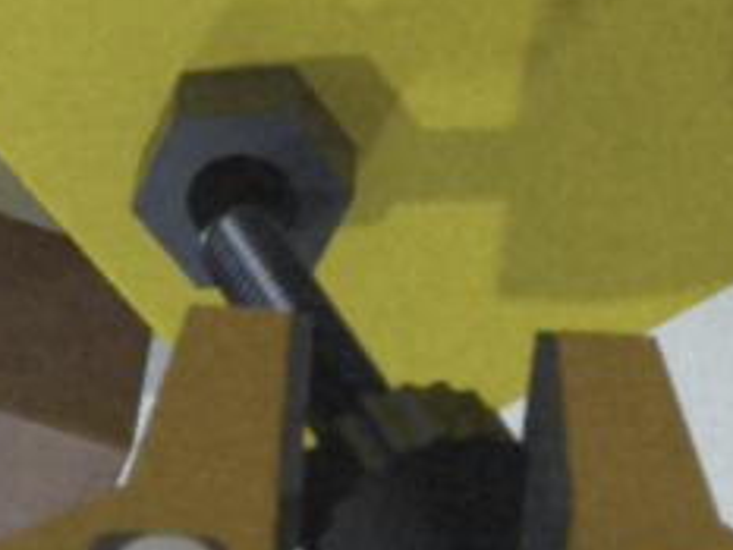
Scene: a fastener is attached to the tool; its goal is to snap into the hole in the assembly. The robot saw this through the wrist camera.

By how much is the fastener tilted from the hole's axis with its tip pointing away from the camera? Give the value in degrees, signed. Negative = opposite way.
-1

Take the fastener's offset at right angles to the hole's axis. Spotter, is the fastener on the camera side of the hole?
No

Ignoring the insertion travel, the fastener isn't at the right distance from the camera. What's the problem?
It's too far from the camera.

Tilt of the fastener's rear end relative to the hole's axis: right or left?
right

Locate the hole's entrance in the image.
x=242, y=203

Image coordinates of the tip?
x=237, y=240

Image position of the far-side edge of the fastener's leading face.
x=233, y=276

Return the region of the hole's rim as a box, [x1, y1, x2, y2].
[186, 153, 298, 251]

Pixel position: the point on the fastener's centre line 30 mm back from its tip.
x=420, y=514

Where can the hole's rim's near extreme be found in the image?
x=247, y=154

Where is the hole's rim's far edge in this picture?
x=236, y=250

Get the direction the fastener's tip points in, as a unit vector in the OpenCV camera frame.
[-0.41, -0.60, 0.69]

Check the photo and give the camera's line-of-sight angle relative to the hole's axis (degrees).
30°

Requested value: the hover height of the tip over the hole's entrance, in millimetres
1 mm

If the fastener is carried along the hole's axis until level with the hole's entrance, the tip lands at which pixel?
x=238, y=230

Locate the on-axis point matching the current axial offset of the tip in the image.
x=240, y=212
